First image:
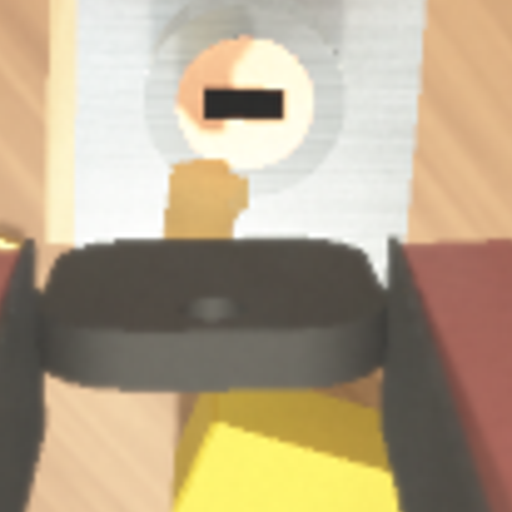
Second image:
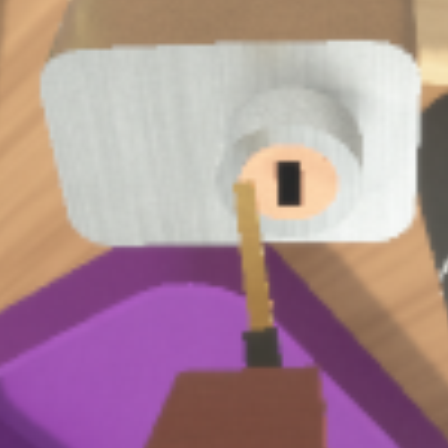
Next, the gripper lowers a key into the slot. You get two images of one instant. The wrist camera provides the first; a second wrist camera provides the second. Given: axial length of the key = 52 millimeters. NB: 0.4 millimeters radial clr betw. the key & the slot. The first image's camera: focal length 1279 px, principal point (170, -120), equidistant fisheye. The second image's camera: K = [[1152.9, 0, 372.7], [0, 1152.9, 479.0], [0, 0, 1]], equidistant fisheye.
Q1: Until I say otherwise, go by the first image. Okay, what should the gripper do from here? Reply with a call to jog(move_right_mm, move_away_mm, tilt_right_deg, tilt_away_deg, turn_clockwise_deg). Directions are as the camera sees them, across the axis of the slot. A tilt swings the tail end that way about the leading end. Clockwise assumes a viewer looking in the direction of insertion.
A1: jog(3.4, -5.1, -1, 8, 3)
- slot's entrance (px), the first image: (244, 103)
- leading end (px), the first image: (210, 171)
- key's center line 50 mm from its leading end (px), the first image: (212, 348)
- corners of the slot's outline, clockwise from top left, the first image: (204, 85), (286, 88), (285, 121), (202, 118)
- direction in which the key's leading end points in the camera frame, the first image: [0.03, 0.02, 1.00]
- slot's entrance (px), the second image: (289, 183)
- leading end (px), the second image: (244, 187)
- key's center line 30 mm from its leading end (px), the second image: (266, 358)
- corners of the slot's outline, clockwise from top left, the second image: (275, 160), (300, 160), (302, 205), (278, 206)
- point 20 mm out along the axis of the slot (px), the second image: (282, 288)
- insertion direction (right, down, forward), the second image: [-0.01, -0.81, 0.59]
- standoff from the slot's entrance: 4.5 mm
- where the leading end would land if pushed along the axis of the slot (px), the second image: (247, 166)
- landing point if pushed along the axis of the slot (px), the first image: (211, 155)
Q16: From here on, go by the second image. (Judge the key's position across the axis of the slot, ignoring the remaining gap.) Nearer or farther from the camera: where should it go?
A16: farther
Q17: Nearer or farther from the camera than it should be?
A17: nearer
